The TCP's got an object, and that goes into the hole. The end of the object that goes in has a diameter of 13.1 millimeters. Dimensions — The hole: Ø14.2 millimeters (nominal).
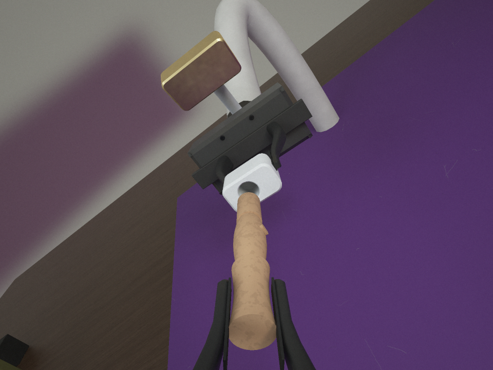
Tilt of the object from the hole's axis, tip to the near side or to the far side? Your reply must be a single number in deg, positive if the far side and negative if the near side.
0
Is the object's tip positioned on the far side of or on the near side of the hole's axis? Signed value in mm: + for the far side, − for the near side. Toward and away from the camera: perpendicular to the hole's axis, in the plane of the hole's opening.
-4.0
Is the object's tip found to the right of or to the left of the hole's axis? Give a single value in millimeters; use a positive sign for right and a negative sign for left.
-0.2
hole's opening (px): (248, 192)
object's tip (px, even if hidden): (248, 202)
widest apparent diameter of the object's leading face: 21 px
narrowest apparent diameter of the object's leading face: 19 px
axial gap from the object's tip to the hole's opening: 22.5 mm
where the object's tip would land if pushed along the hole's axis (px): (248, 186)
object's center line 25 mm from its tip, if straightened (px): (249, 224)
